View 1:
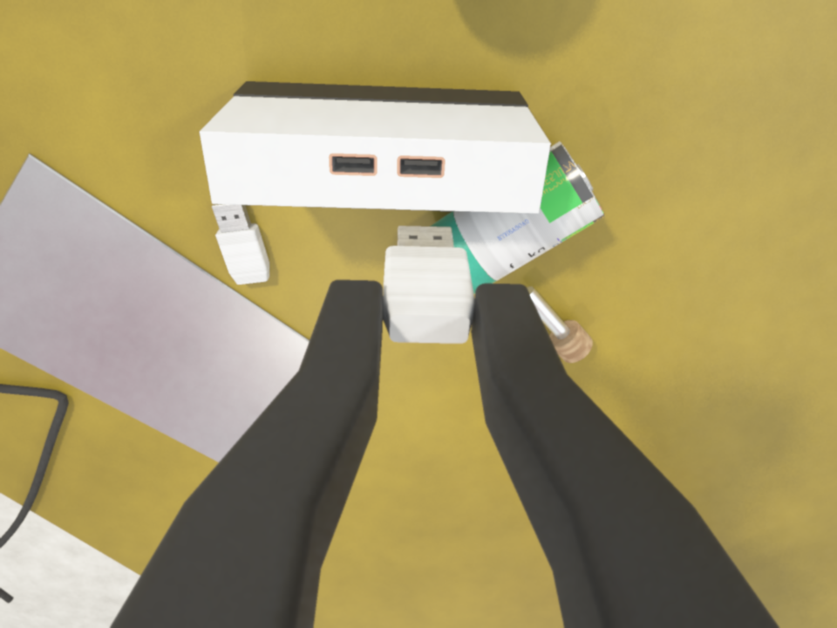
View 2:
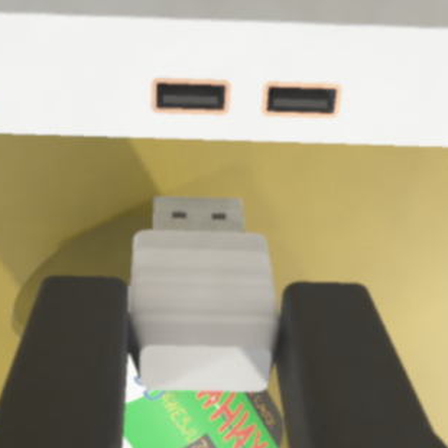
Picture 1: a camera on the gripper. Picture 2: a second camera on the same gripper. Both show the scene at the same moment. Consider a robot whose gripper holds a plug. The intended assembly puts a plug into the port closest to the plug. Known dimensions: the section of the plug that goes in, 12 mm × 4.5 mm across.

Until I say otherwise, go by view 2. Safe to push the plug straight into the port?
Yes. It's lined up and straight, so slide it straight in.

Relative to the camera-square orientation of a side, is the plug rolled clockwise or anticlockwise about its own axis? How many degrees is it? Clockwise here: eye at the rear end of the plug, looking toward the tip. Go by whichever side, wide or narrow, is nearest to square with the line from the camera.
clockwise, 5°

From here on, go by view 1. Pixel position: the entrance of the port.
(420, 166)

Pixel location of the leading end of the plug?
(424, 235)

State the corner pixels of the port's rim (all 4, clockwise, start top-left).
(400, 158), (442, 159), (441, 175), (399, 174)

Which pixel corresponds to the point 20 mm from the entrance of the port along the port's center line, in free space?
(422, 193)

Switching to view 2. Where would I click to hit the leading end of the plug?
(197, 211)

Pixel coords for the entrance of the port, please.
(190, 96)

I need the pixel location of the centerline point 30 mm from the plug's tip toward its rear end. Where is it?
(203, 333)

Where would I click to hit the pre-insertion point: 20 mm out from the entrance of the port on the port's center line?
(193, 141)

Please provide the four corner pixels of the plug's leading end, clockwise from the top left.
(154, 195), (241, 197), (239, 226), (153, 224)

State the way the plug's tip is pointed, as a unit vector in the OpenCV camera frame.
[-0.02, -0.56, 0.83]

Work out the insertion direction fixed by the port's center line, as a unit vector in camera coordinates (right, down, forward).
[-0.02, -0.56, 0.83]

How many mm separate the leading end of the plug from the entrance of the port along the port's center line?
44.1 mm

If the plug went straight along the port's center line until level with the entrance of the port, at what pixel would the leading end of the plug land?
(191, 96)

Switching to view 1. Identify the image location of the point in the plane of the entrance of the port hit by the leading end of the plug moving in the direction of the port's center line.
(420, 166)

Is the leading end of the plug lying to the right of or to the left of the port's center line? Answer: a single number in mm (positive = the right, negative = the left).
-0.1
